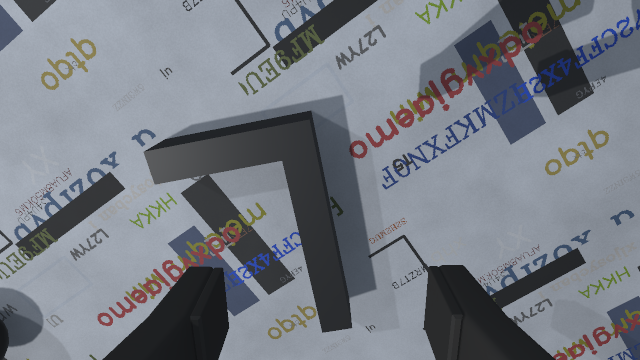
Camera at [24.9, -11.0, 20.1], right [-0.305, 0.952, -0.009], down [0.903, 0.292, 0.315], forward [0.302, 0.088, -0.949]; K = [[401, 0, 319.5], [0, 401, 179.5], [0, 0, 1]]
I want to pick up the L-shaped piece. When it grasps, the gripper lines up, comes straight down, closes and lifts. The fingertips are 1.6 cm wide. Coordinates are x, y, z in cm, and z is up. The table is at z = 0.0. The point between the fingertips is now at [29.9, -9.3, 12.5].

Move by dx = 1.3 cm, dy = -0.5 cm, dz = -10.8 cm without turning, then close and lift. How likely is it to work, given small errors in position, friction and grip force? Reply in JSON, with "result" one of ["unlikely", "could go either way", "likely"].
{"result": "likely"}

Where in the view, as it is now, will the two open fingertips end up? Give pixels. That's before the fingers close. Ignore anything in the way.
[261, 185] and [352, 184]
